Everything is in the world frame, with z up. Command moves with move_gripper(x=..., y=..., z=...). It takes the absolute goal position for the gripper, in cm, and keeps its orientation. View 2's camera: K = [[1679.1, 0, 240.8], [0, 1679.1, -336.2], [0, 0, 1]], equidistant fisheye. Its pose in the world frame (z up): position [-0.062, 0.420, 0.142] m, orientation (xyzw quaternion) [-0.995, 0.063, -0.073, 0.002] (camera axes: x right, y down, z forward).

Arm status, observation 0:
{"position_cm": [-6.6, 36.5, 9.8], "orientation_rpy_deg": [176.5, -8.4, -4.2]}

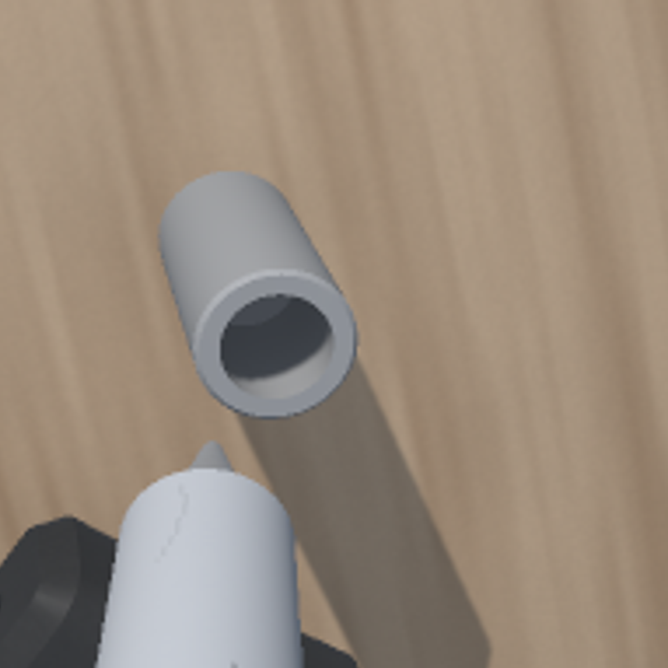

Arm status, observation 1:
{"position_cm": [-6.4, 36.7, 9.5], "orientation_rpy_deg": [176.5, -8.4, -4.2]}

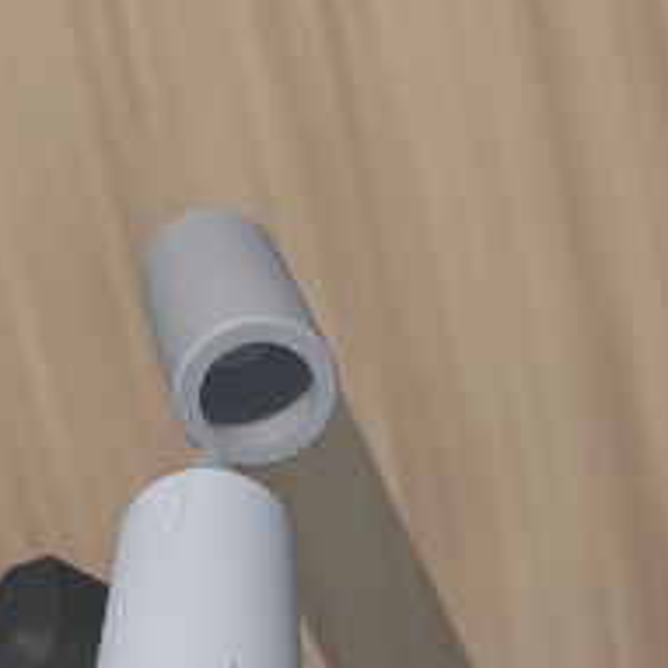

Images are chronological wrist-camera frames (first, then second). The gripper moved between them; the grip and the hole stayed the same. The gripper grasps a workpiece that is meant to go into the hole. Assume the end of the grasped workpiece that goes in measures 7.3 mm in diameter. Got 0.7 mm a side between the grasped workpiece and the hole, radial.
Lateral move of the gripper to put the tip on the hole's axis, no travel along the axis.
move_gripper(x=-6.0, y=37.1, z=9.5)

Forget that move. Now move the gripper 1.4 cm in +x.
move_gripper(x=-5.0, y=36.7, z=9.5)
